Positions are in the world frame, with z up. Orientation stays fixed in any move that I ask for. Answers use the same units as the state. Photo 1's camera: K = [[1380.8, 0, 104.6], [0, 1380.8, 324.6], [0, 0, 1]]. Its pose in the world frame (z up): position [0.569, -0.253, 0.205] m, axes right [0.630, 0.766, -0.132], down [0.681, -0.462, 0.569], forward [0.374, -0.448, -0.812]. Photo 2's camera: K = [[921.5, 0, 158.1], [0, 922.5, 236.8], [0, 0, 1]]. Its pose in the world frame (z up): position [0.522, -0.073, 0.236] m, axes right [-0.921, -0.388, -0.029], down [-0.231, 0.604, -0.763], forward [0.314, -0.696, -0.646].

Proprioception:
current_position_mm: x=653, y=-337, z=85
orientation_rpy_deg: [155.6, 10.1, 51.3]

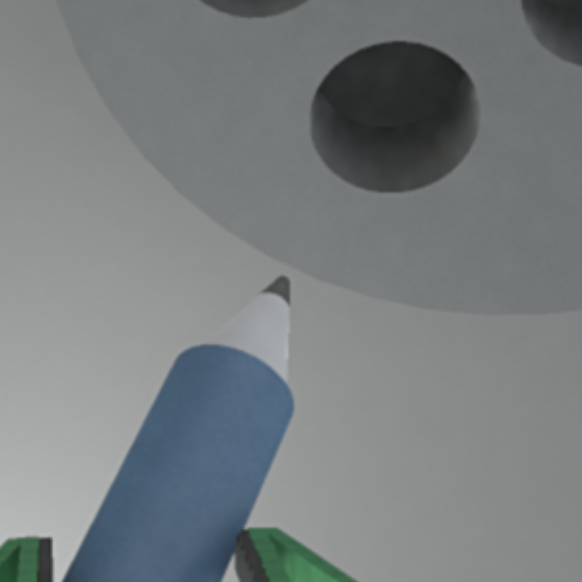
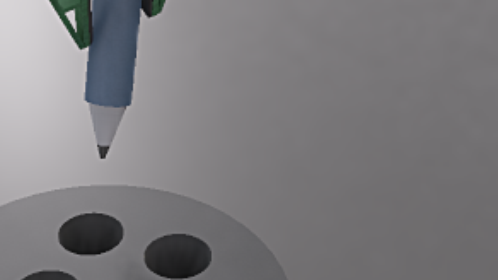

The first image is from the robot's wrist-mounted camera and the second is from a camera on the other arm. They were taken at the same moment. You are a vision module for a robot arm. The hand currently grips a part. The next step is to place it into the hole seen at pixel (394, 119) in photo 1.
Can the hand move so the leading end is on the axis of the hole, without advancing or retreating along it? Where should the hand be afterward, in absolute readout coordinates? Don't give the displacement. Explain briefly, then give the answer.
Now at x=653, y=-337, z=85
Move by x=-4, y=21, z=0
x: 653 - 4 = 649
y: -337 + 21 = -316
z: 85 + 0 = 85
=> x=649, y=-316, z=85
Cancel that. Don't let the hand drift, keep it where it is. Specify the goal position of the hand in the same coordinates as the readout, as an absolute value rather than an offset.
x=653, y=-337, z=85
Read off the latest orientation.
[155.6, 10.1, 51.3]
